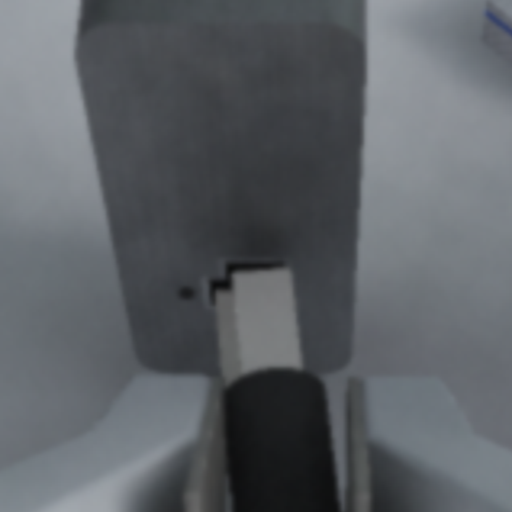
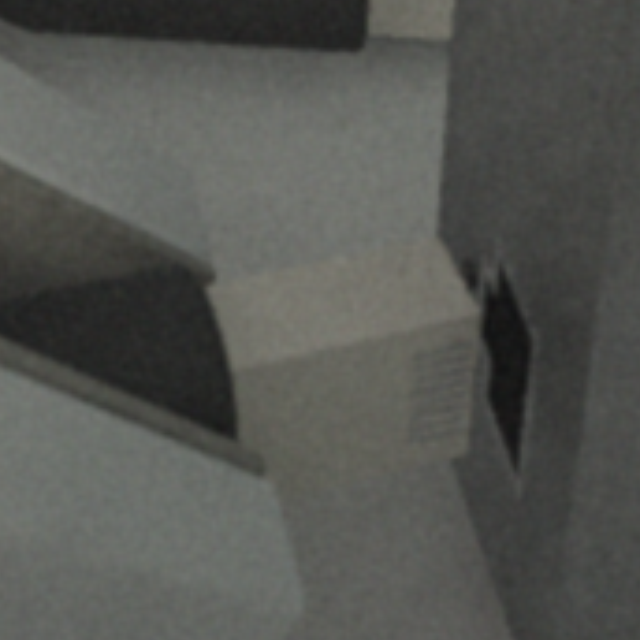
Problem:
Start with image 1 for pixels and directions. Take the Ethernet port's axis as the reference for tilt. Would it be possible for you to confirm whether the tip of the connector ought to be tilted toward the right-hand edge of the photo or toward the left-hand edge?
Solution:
It ought to be tilted toward the right-hand edge.
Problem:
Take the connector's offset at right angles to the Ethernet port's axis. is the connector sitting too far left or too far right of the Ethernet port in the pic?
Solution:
too far right
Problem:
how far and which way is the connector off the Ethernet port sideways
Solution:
0.7 mm right
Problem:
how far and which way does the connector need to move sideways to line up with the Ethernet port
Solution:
0.7 mm left
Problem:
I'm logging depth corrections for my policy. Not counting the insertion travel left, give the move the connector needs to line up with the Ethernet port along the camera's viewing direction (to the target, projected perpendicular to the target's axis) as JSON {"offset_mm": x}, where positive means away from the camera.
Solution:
{"offset_mm": 3.9}
